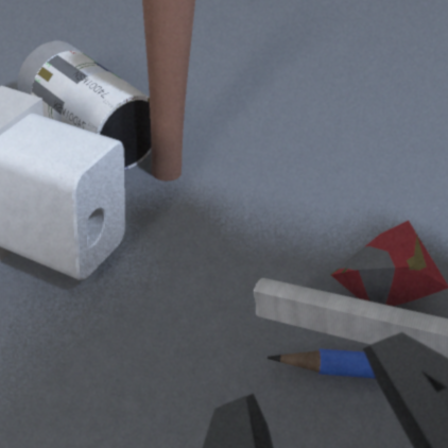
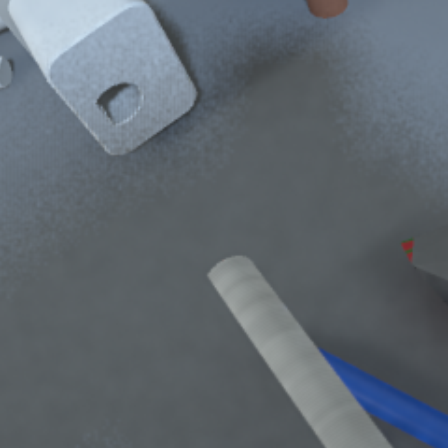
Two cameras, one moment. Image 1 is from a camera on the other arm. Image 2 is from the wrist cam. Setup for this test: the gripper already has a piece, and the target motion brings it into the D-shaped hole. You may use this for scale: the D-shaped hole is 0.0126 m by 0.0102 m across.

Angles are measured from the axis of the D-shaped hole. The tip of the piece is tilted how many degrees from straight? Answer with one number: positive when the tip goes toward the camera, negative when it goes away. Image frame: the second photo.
-10°

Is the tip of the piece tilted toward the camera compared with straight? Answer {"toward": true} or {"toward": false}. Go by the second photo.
{"toward": false}

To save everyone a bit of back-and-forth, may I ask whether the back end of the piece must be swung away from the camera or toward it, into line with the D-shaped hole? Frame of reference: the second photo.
Away

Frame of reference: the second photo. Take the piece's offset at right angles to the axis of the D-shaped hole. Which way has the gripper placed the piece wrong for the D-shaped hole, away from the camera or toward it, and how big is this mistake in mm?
Away from the camera, 0.7 mm.

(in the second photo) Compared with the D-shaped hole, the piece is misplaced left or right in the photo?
Left

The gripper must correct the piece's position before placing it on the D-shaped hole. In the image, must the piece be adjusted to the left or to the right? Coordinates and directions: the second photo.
To the right
